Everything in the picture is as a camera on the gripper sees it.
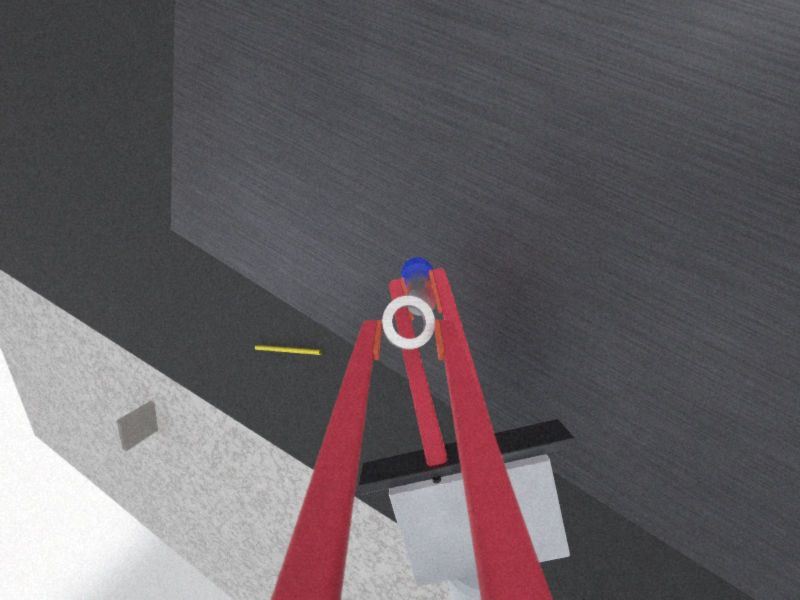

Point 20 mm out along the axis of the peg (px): (423, 317)
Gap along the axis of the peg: 6.3 mm
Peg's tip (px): (421, 301)
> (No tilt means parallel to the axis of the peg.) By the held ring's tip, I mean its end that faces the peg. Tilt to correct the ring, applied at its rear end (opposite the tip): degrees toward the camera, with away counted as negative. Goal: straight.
-30°
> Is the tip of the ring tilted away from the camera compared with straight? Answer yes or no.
yes
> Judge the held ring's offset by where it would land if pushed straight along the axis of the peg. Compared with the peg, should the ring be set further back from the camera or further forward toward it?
Further forward
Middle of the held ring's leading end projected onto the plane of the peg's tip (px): (407, 318)
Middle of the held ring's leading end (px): (407, 323)
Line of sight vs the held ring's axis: 15°
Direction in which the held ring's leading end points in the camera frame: [-0.18, 0.23, 0.96]
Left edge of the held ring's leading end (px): (381, 323)
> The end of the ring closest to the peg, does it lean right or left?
It leans left.
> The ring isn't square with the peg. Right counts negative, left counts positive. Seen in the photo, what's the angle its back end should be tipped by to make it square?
13°
